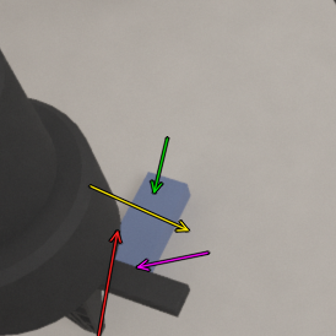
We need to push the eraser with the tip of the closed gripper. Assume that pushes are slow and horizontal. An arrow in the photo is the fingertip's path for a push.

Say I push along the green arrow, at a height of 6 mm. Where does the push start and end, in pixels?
From (167, 138) to (154, 192)

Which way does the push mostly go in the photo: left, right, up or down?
down

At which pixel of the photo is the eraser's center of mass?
(146, 228)

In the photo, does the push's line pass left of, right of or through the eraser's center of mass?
Through it

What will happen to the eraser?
It slides along with almost no turn.
